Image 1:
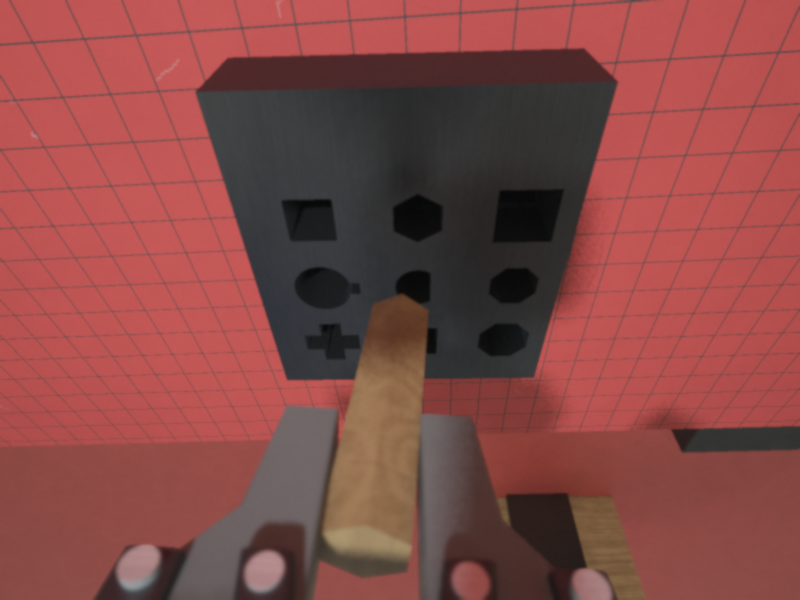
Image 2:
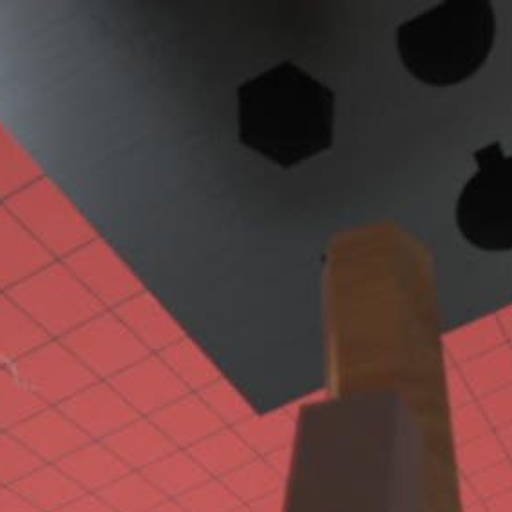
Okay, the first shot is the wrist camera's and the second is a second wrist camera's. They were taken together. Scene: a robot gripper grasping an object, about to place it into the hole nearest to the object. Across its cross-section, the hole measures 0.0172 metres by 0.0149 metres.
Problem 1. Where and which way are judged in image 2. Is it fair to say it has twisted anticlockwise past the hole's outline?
No
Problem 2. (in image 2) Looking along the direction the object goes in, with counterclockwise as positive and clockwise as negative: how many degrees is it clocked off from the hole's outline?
-6°
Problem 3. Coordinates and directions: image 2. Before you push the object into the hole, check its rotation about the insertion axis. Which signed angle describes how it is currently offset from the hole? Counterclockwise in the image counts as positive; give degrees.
-6°
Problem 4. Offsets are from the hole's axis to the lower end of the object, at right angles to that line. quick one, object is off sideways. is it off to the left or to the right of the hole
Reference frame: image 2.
to the right
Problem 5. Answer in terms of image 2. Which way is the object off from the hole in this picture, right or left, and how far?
Right, 8 mm
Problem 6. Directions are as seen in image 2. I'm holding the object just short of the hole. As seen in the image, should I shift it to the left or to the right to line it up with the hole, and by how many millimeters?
To the left, 8 mm
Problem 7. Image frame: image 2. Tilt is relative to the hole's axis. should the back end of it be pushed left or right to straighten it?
right
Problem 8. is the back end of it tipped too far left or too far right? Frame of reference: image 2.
left
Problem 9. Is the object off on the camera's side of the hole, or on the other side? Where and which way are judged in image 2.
the other side
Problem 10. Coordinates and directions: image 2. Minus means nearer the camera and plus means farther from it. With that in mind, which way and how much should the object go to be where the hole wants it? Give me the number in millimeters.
-3 mm
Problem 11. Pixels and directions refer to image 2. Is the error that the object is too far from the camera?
Yes
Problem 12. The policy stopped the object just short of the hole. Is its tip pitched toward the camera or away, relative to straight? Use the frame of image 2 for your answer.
Its tip is pitched toward the camera.
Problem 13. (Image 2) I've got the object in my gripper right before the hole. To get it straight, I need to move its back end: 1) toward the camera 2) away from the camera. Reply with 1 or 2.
1
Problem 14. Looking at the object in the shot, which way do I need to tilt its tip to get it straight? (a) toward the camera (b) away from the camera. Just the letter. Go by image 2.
b
